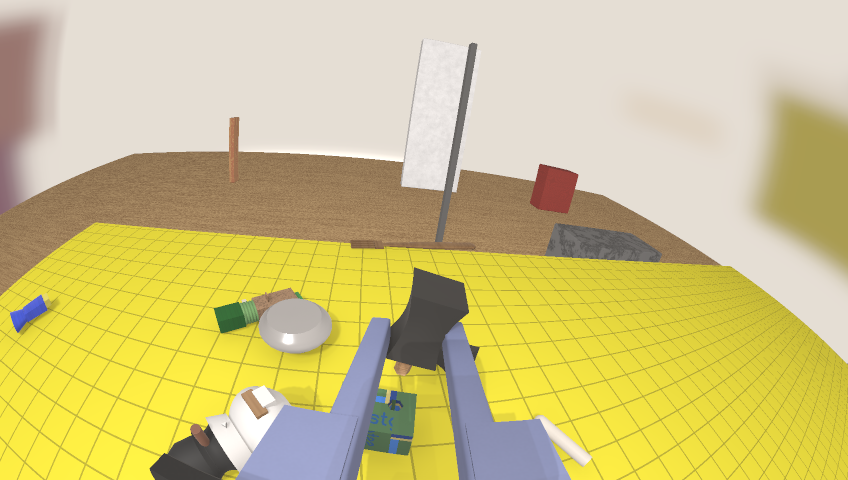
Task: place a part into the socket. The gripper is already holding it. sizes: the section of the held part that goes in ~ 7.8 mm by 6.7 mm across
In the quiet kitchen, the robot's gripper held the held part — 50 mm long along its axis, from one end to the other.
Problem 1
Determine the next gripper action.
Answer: Tilt the part's tail end 11° left, pivoting on its lower end. Shift the part 5.0 mm towards the camera. Then push it straight in.
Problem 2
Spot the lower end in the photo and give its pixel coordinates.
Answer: (401, 370)
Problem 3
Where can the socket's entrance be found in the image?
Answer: (395, 404)
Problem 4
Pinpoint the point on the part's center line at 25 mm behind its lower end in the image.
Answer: (418, 334)
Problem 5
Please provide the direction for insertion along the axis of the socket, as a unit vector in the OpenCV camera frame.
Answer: [-0.15, 0.90, 0.40]
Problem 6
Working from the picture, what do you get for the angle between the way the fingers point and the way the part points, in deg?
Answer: 73
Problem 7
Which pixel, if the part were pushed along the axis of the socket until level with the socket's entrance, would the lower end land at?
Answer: (396, 397)
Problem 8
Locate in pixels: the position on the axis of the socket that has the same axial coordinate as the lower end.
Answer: (399, 377)
